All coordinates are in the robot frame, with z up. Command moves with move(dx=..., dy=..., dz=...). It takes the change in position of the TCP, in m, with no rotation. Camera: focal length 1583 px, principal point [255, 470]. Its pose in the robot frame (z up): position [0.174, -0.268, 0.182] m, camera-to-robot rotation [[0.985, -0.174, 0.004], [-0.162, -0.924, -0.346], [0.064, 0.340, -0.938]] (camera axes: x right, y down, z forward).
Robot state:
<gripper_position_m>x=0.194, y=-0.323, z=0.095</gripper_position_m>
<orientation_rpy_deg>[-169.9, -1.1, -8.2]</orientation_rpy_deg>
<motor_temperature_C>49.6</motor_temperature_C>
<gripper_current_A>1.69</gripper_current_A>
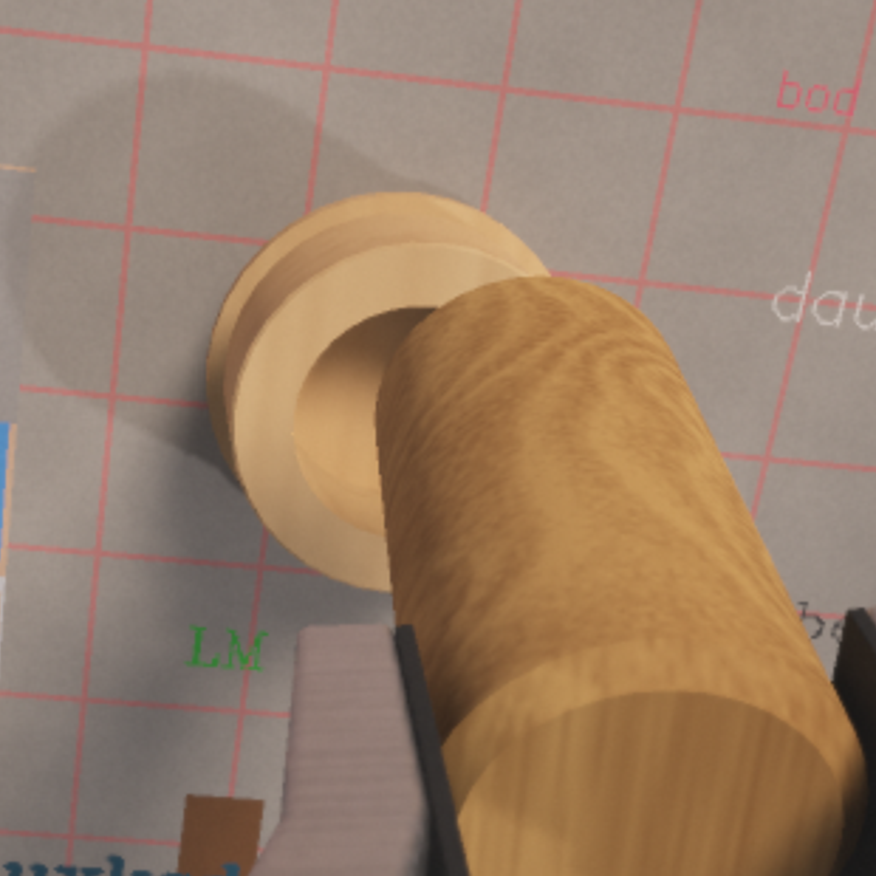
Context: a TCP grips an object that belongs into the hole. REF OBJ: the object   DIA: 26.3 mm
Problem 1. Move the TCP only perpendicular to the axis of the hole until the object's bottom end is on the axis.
move(dx=-0.006, dy=-0.012, dz=0.000)
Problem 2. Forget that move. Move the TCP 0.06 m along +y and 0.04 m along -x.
move(dx=-0.040, dy=0.060, dz=0.000)
